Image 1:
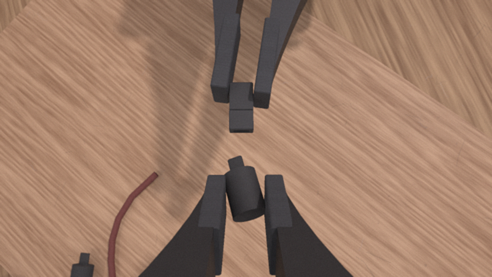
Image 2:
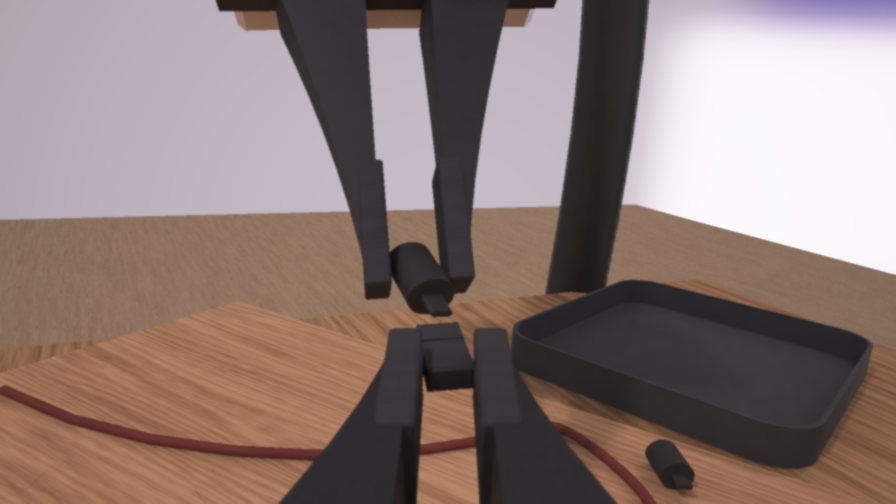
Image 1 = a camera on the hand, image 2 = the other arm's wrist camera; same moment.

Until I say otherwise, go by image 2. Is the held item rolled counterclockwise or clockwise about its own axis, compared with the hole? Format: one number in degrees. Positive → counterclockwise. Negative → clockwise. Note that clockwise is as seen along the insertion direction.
12
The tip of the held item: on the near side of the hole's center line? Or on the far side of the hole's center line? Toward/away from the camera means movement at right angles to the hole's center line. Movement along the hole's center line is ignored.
Far side
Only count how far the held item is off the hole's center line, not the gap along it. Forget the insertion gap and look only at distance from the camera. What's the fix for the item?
Move it toward the camera.
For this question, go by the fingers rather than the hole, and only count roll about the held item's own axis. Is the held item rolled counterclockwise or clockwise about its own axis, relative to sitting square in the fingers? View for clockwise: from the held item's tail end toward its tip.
Counterclockwise
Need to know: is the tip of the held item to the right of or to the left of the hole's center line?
Right
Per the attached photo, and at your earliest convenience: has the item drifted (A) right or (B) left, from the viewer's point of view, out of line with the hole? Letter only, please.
A
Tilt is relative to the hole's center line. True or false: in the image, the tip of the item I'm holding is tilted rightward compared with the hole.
True
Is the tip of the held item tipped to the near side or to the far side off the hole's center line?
Far side
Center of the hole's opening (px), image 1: (241, 131)
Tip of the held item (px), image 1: (234, 158)
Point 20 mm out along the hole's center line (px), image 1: (241, 173)
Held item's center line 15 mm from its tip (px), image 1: (242, 187)
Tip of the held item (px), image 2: (442, 314)
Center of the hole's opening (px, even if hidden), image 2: (437, 333)
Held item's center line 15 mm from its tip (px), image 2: (423, 283)
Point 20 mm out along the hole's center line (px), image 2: (428, 303)
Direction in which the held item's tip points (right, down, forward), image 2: [0.39, 0.55, -0.74]
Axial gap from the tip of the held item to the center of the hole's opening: 13 mm
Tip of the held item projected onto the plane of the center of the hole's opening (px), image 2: (448, 334)
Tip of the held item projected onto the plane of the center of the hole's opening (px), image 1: (234, 131)
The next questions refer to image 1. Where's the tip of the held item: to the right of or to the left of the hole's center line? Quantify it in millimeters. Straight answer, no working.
Left, 3 mm
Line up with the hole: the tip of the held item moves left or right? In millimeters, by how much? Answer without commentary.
Right, 3 mm
